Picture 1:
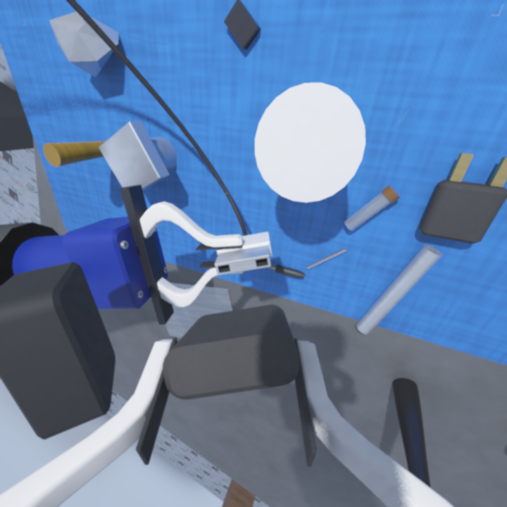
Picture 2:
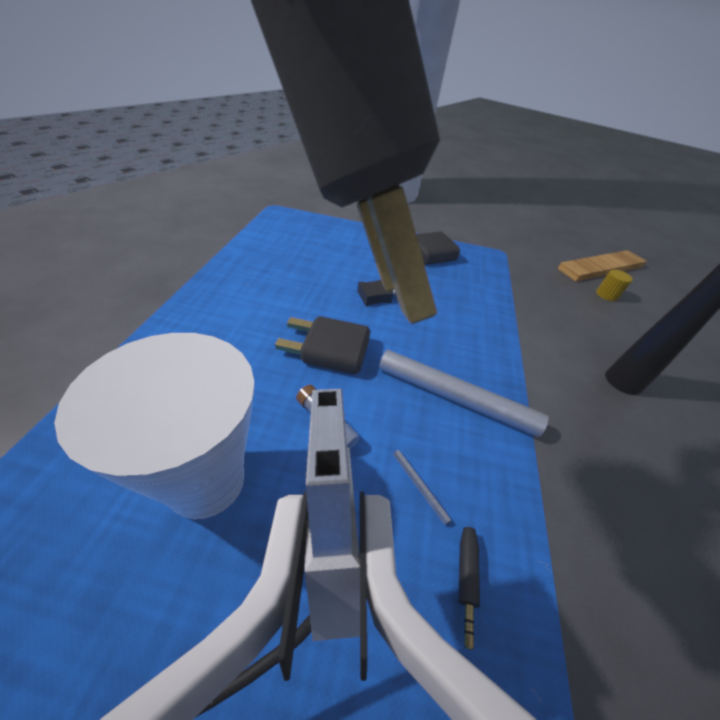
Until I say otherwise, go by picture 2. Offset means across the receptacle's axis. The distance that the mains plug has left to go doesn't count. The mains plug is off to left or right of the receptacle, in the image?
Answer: Right
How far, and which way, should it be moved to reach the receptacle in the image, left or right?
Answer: 15 mm left
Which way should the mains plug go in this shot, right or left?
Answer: It should go left.
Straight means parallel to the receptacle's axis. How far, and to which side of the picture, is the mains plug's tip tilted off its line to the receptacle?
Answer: 19° to the right
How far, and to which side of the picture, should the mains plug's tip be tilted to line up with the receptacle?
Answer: 19° to the left
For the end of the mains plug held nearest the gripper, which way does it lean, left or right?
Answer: left
